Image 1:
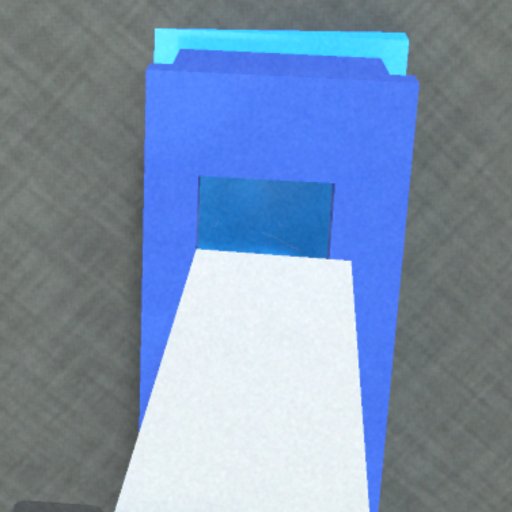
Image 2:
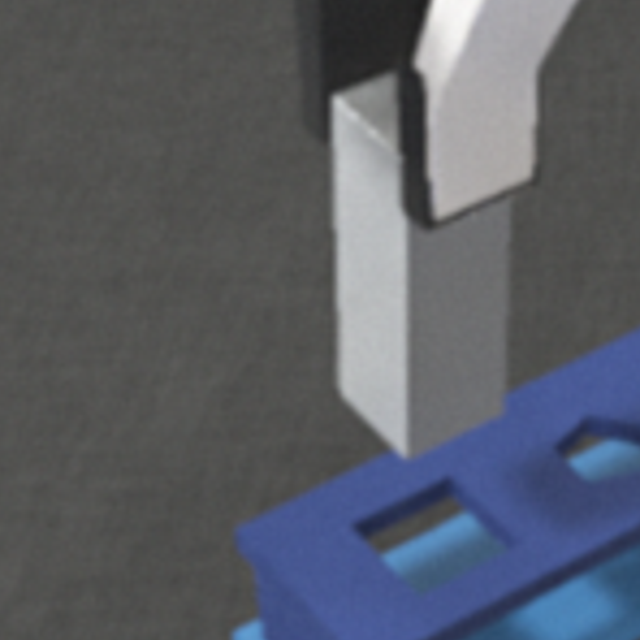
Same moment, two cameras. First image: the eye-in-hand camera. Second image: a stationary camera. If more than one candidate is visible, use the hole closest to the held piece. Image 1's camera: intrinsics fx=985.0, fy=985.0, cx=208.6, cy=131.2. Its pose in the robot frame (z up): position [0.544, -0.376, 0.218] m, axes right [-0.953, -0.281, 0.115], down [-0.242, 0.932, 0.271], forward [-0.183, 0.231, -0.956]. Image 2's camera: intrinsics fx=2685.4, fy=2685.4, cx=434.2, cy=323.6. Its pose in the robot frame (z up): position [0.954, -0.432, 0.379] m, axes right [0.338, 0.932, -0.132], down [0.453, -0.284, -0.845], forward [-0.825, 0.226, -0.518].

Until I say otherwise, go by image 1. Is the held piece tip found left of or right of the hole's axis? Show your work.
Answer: Leading end at (269,324), hole at (263,243)
Gap along the axis ≈ 37.5 mm
Pushed straight in, it lands at (269,238)
Its miss has a component of 6.8 px right
Scale that way ≈ 5.02 px/mm
Offset = 6.8 / 5.02 = 1.4 mm
Answer: right
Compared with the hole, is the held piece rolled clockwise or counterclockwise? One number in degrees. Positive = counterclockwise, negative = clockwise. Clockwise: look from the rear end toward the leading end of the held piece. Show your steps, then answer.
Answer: Across its leading end, its midline runs from (194,318) to (345,330)
Matched to the hole, that would run from (194,318) to (345,330)
So it's rolled about 0°
Answer: 0
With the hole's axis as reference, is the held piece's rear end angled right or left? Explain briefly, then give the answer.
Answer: Leading end at (269,324)
30 mm back along its center line: (257,427)
If it were straight, that would be at (268,426)
The difference has a component of 10.4 px left
At about 7.51 px/mm, that's 10.4 / 7.51 = 1.4 mm
Its rear end leans asin(1.4 / 30) = 3° that way, so its leading end points right
Answer: left
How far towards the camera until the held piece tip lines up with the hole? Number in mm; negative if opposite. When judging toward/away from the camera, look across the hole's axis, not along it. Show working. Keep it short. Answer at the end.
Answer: Image 1: leading end at (269,324), hole at (263,243)
Image 2: leading end at (422,404), hole at (435,534)
Let g be the gap along the axis, d the offset away from image 1's camera, and s the offset to the right in image 1
s ≈ 1.4 mm
In image 1 it looks 13.0 mm out along the axis: 0.37 g + 0.93 d - 0.01 s = 13.0
In image 2 it looks 27.2 mm out along the axis: 0.72 g + 0.4 d + 0.57 s = 27.2
Solving: g = 37.1 mm, d = -0.8 mm
Answer: -0.8
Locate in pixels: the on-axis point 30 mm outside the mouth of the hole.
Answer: (261,309)
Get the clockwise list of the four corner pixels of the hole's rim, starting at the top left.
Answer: (198,175), (335,183), (325,308), (193,300)
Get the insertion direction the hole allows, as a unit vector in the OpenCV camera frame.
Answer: [0.06, -0.27, 0.96]
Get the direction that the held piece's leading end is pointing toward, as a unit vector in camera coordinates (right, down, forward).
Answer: [0.11, -0.27, 0.96]
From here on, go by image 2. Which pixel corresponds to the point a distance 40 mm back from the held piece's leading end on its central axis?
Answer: (422,258)
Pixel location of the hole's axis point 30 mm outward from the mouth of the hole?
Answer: (431,432)
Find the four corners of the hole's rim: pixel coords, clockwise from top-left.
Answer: (350,525), (450,475), (521,542), (419,596)
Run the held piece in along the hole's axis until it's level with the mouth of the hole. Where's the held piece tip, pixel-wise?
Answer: (427,532)
